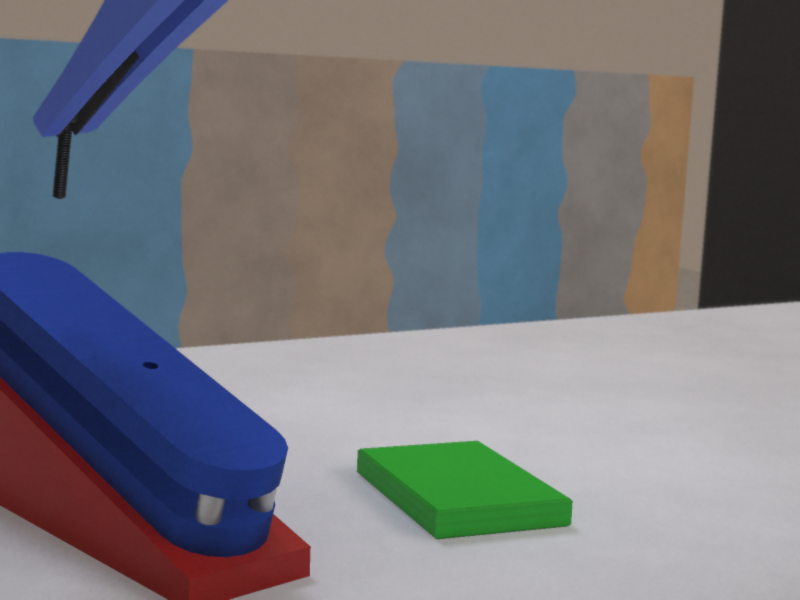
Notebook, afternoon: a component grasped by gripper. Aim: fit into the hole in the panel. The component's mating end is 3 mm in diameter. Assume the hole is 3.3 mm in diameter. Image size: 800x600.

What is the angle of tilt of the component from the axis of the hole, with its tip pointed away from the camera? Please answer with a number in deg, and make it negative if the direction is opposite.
5
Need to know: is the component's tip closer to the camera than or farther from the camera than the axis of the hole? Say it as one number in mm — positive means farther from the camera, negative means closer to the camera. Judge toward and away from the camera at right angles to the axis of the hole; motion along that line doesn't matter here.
32.4
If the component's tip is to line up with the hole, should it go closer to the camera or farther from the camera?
Closer
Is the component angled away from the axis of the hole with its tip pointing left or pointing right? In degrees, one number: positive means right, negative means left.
2
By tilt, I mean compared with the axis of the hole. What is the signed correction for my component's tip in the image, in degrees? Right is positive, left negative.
-2°
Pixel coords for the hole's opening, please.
[150, 365]
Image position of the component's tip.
[58, 196]
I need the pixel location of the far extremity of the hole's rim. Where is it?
[150, 362]
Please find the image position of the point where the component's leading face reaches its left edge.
[52, 195]
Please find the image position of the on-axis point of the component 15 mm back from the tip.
[64, 133]
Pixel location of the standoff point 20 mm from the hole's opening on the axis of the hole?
[166, 278]
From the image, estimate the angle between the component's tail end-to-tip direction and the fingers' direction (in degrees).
32°
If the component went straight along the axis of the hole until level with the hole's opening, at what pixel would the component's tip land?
[45, 288]
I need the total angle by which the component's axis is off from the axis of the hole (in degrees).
5°
